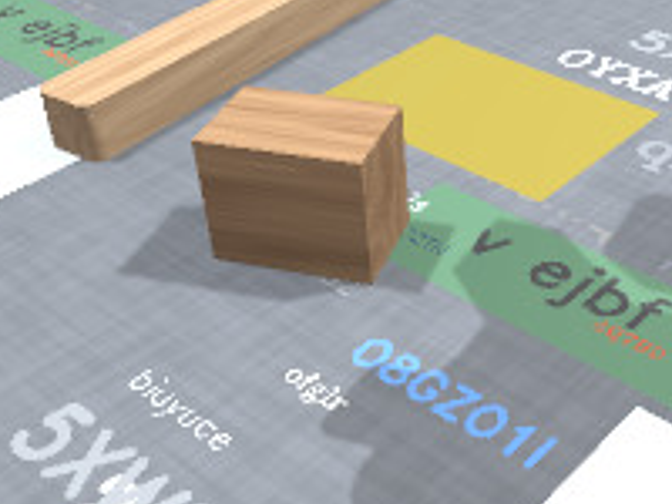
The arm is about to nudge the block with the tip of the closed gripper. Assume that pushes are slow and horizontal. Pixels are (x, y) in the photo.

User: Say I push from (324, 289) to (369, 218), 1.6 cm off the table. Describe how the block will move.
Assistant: It slides, and turns counterclockwise by about 30° (seen from above).
